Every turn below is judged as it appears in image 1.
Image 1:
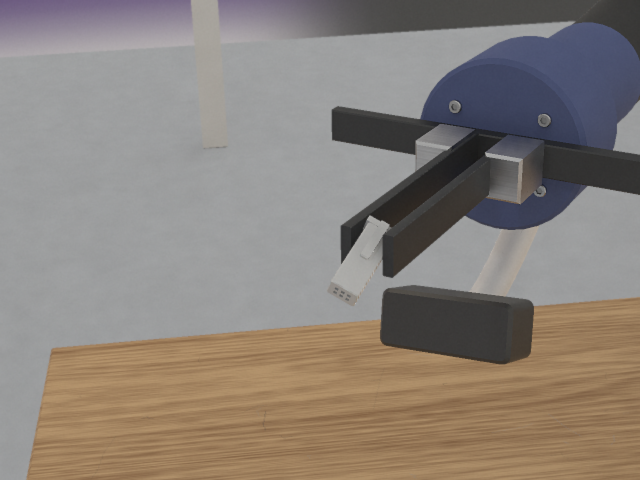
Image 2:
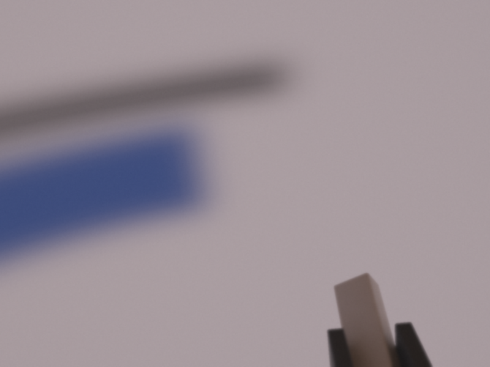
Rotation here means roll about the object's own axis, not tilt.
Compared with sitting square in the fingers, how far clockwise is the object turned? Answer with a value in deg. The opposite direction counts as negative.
+28

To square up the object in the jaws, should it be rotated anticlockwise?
yes
